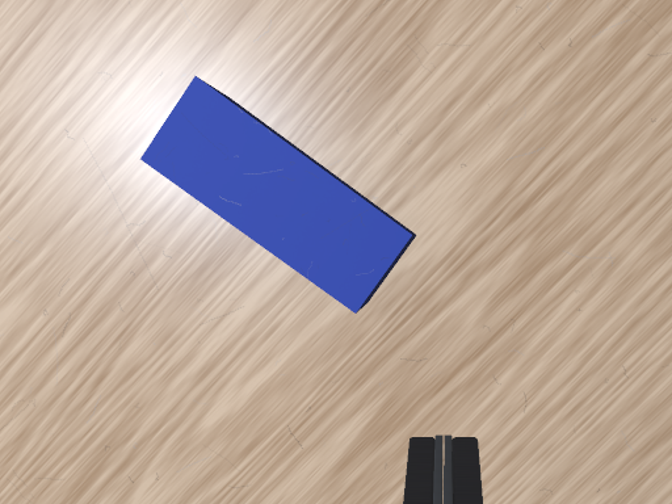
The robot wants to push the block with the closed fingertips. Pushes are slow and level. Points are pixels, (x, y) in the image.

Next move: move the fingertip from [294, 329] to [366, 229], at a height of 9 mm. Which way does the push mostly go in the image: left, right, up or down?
up

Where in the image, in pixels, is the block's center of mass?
[289, 200]

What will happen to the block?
It slides, and turns counterclockwise by about 35° (seen from above).
